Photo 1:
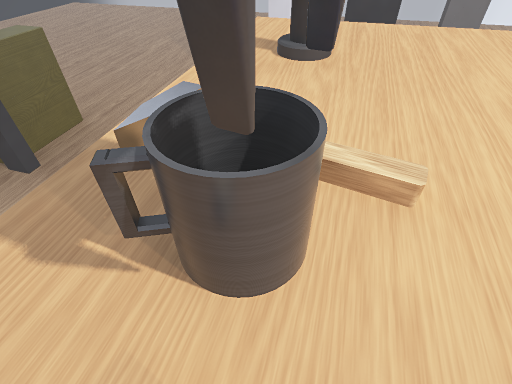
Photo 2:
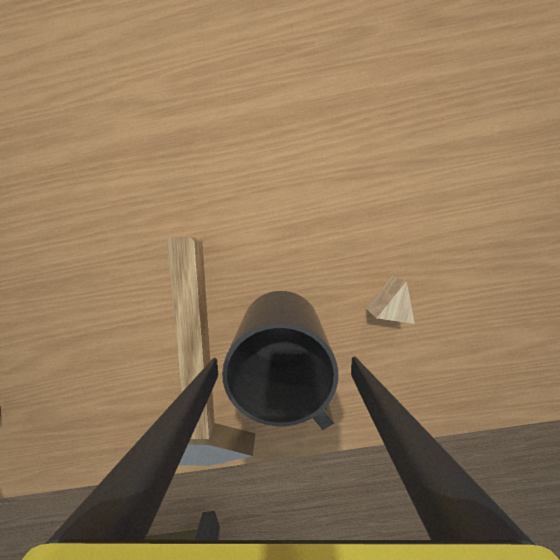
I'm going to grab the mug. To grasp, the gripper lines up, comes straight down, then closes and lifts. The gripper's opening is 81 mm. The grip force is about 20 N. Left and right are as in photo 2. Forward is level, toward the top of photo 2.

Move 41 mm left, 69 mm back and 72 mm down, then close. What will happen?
A finger hits the mug on the way in.
